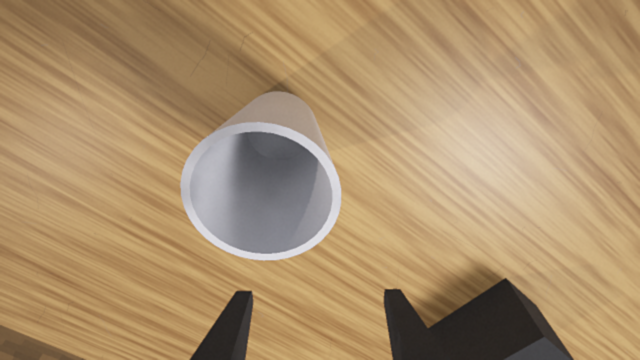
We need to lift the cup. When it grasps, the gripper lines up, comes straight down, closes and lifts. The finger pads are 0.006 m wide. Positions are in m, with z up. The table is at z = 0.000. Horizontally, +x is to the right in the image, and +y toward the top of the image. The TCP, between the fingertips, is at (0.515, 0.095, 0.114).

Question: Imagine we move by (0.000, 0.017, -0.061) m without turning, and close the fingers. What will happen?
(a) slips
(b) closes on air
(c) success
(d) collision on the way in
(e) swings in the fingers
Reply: c

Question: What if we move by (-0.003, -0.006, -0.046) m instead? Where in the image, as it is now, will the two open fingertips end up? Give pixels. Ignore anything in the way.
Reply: (263, 230) and (360, 229)

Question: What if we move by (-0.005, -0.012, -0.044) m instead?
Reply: (257, 243) and (354, 242)

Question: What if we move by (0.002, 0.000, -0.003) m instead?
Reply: (260, 290) and (388, 288)
